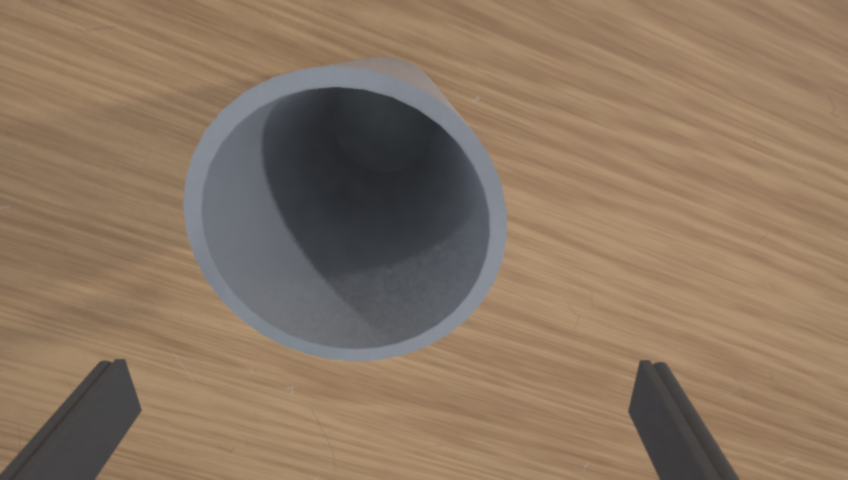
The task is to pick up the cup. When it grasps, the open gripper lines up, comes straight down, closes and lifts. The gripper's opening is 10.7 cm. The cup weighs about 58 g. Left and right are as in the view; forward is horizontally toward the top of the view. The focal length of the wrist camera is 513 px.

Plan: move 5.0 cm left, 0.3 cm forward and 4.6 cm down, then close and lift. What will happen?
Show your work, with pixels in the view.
Open fingertips: (46, 267) and (408, 267)
Their height above the table: 6.4 cm
Way in: a finger hits the cup at (404, 352).
Answer: A finger hits the cup on the way in.

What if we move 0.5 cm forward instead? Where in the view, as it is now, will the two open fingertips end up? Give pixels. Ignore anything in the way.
(128, 364) and (637, 365)

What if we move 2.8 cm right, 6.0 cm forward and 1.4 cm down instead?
(241, 88) and (816, 86)

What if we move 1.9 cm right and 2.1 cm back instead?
(238, 454) and (698, 456)

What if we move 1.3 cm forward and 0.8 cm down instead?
(140, 312) and (629, 313)
